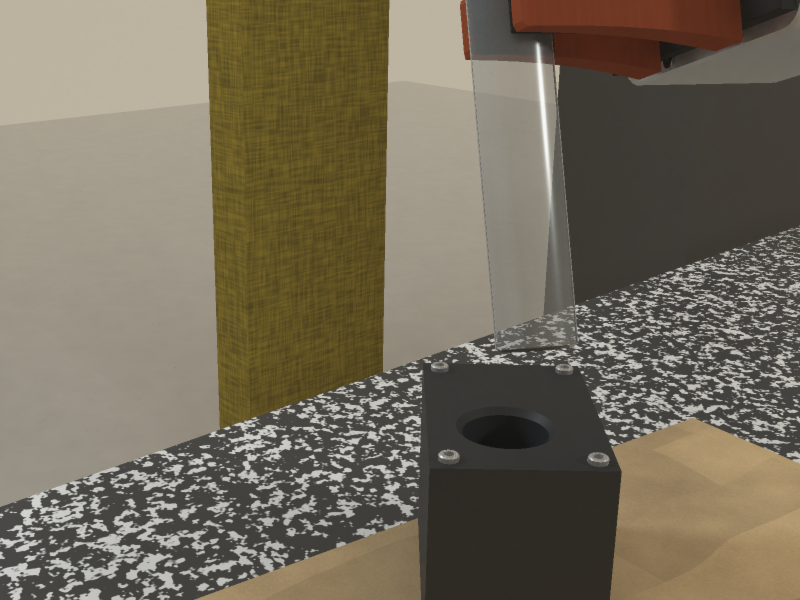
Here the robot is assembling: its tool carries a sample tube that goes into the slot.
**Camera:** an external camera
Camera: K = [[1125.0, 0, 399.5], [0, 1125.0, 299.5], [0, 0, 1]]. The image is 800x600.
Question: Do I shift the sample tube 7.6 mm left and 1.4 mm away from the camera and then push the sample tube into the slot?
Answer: No. Swing the sample tube's rear end 8 degrees right and 17 degrees toward the camera, pivoting on its tip. Then make that move, and slide it straight in.
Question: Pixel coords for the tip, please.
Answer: (536, 348)
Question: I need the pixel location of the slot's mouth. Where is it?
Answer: (505, 426)
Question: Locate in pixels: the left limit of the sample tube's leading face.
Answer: (499, 351)
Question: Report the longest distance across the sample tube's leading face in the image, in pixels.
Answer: 75
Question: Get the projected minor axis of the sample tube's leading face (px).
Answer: 5
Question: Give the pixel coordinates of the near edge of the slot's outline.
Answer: (504, 445)
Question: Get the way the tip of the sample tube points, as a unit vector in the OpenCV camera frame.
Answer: [0.09, 1.00, 0.01]
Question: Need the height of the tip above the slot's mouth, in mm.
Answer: 25.8
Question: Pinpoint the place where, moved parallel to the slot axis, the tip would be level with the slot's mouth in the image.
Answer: (531, 430)
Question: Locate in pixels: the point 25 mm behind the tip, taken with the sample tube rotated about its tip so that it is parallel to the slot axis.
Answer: (542, 265)
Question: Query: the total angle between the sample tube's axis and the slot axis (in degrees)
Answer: 19
